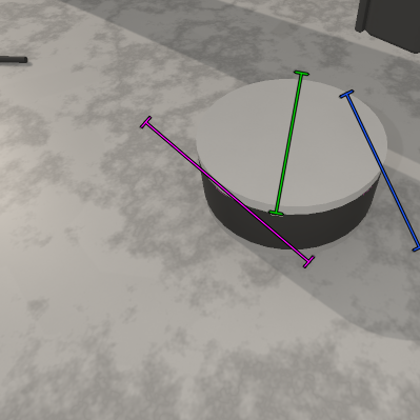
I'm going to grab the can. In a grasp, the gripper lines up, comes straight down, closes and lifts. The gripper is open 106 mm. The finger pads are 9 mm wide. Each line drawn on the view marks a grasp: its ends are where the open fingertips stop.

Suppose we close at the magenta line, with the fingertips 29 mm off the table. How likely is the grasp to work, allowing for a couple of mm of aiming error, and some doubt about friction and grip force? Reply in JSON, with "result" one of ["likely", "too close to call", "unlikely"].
{"result": "unlikely"}
